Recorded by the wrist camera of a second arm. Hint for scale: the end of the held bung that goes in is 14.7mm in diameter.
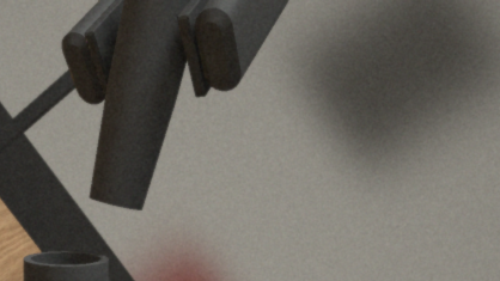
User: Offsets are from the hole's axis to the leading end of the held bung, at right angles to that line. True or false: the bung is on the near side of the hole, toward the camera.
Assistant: False
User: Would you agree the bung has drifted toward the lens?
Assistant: No
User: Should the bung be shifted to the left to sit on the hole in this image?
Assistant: Yes
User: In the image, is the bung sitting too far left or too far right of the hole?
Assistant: Right
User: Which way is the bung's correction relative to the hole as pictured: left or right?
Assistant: Left
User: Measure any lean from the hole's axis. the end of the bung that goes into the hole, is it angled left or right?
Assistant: left
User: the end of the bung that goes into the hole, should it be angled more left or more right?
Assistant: right
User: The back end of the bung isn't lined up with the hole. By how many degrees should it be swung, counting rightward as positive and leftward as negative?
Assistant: -12°
